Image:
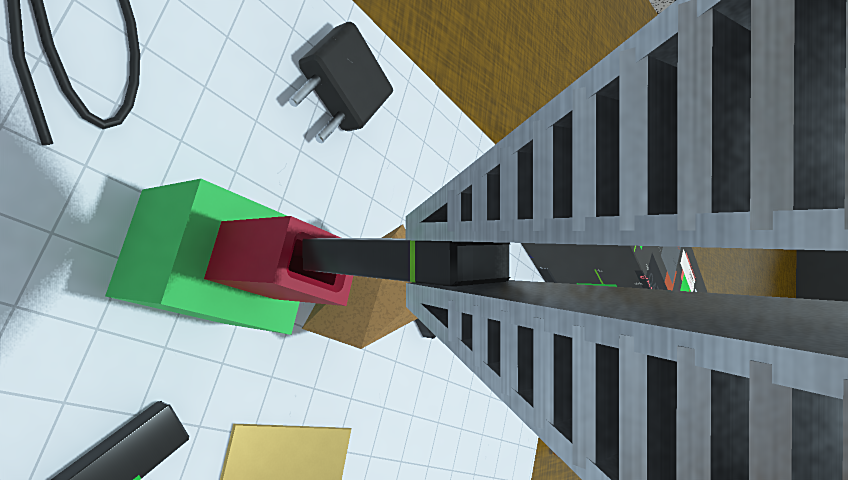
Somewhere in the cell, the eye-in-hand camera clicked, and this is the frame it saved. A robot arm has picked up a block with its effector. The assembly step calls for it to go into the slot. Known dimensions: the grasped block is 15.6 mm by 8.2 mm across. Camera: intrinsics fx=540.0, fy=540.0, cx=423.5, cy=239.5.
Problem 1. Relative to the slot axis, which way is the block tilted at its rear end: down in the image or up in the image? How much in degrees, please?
down, 1.8 degrees
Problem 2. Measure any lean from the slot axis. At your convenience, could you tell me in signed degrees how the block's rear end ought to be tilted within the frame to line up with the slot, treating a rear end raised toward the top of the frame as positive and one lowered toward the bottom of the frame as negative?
+1.8°
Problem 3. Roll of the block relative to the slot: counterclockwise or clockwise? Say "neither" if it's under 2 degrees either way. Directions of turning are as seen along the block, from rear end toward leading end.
counterclockwise
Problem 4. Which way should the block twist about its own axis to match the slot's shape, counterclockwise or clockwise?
clockwise
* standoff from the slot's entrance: 3 mm
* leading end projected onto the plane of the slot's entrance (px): [319, 253]
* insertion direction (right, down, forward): [-0.76, 0.02, 0.65]
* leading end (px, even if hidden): [327, 253]
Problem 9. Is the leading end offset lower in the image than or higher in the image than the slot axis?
higher
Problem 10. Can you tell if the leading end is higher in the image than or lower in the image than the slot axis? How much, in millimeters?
higher, 3 mm
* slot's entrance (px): [319, 263]
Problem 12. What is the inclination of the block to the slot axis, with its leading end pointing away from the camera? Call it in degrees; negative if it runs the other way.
+9.7
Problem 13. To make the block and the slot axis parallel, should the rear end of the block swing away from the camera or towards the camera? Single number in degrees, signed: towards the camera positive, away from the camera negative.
-9.7
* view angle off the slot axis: 38.4 degrees
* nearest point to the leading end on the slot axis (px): [328, 263]
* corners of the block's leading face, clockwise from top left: [302, 240], [350, 239], [351, 265], [302, 268]
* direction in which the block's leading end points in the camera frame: [-0.64, -0.01, 0.77]
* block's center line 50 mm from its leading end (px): [454, 260]
